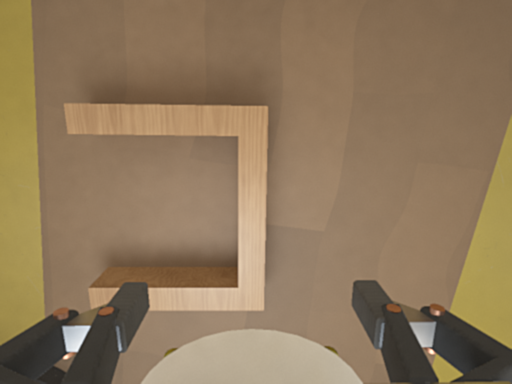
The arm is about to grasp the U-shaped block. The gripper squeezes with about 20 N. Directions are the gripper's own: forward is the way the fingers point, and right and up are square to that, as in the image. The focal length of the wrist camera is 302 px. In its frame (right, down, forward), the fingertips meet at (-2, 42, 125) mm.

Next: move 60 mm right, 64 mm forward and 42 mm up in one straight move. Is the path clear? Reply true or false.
true
